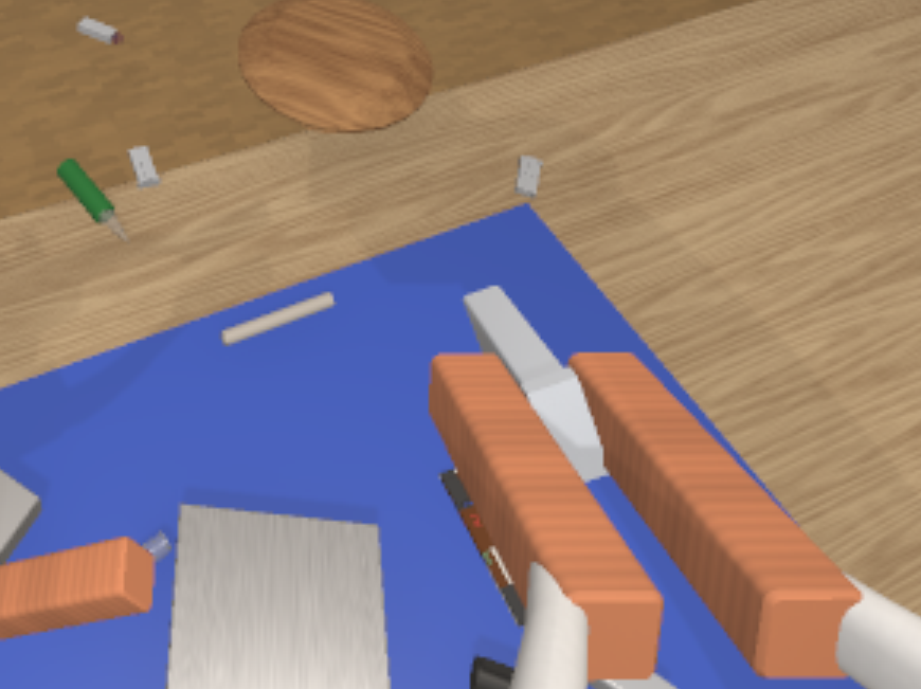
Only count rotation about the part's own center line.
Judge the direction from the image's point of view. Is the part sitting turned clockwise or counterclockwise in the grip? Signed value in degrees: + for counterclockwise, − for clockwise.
22

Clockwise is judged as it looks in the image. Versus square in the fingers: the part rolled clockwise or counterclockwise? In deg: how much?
Counterclockwise, 22°

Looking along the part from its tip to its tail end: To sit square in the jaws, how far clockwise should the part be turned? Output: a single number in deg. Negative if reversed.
-22

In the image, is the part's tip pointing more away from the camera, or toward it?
Away
